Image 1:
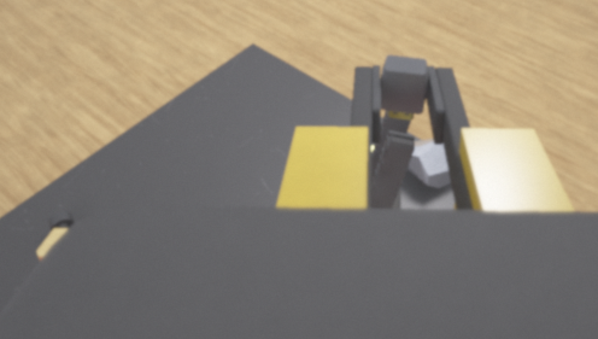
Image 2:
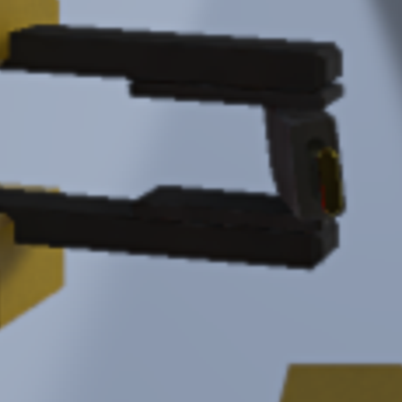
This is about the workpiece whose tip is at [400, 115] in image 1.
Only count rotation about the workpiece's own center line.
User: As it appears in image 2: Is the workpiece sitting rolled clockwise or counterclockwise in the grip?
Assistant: counterclockwise
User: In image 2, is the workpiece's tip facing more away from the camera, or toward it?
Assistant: toward
